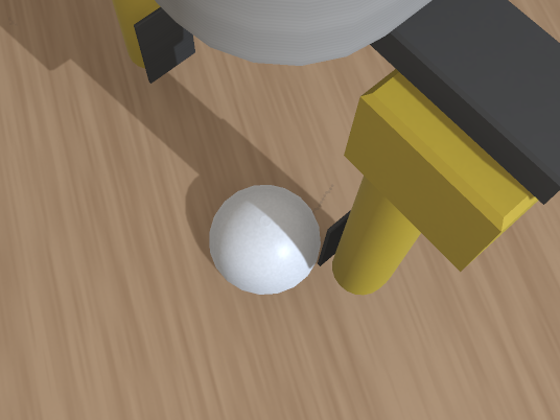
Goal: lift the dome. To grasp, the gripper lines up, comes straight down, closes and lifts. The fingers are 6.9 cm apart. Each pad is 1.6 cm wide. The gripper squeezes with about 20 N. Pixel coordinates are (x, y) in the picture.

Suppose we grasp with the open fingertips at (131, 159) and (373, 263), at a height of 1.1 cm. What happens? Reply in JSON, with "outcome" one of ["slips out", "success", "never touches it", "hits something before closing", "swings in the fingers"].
{"outcome": "slips out"}
